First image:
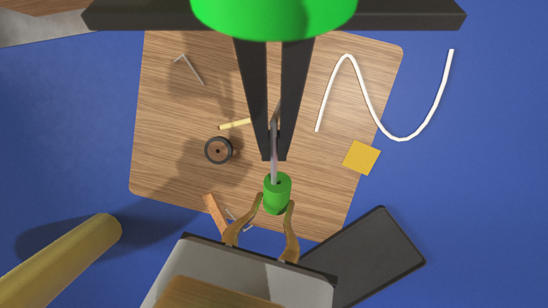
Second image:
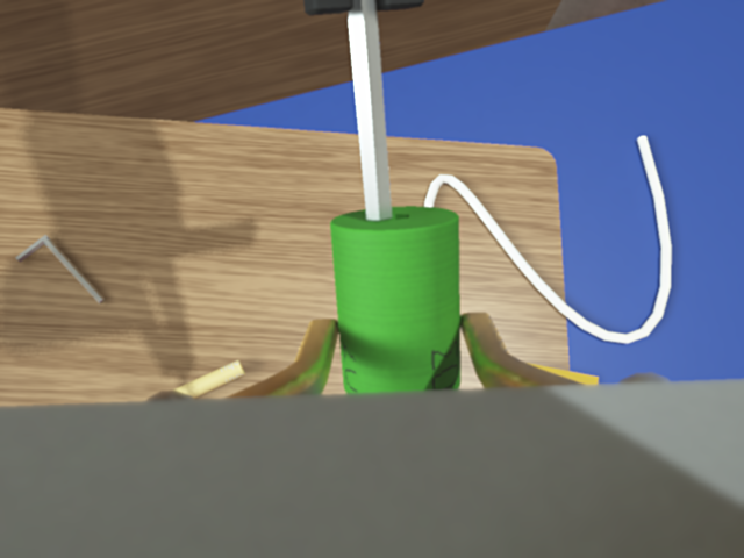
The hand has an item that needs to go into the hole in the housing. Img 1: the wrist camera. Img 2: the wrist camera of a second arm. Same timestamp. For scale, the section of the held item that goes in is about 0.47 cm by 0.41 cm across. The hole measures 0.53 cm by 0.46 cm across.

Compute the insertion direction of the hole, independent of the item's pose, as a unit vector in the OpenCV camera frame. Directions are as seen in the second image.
[0.06, 0.95, 0.30]
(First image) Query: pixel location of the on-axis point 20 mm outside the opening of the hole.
x=279, y=164
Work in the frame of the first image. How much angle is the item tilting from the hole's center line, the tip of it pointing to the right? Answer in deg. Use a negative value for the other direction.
+2
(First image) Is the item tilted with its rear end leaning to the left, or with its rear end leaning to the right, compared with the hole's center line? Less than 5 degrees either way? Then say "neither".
neither
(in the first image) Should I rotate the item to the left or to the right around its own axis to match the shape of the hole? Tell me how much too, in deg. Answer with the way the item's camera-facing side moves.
Hard to tell from this view: probably between 7 degrees left and 28 degrees right. A closer look or another angle would help.
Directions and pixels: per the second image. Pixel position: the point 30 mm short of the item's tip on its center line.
x=363, y=17
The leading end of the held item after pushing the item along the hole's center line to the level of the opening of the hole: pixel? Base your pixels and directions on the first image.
x=273, y=183
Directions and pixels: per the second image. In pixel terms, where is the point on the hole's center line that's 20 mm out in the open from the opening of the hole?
x=389, y=90
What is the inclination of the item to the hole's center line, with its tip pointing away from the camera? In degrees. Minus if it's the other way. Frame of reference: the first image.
+2
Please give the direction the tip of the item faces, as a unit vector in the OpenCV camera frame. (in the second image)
[0.09, 0.94, 0.34]
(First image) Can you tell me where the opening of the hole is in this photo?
x=277, y=181
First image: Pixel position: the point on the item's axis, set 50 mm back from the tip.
x=273, y=134
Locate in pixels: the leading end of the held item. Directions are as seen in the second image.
x=379, y=218
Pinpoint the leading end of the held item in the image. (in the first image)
x=273, y=182
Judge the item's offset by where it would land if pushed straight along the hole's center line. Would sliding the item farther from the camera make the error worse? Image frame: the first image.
No
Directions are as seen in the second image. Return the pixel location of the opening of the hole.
x=395, y=216
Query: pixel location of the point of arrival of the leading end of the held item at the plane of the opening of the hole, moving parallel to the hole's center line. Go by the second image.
x=379, y=219
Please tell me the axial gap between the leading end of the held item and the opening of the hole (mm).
0 mm
